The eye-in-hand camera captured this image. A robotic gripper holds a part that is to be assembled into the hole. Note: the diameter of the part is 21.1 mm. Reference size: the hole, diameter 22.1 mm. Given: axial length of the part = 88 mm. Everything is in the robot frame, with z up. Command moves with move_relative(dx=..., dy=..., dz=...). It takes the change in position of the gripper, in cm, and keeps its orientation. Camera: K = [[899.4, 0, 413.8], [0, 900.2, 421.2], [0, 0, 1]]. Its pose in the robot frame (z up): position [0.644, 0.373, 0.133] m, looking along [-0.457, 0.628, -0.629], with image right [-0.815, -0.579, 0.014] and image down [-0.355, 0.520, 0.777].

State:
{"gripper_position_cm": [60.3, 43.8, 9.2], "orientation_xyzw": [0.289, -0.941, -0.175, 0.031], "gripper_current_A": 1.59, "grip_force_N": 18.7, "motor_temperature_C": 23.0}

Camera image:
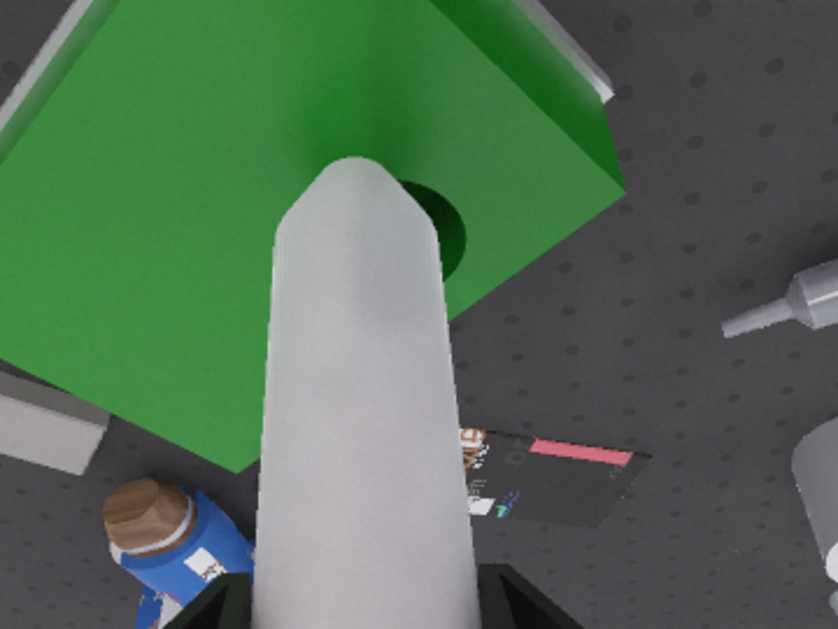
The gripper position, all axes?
[60.3, 43.8, 9.2]
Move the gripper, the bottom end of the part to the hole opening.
move_relative(dx=-0.9, dy=0.5, dz=0.0)
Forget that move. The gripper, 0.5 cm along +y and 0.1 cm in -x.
move_relative(dx=-0.1, dy=0.5, dz=0.0)
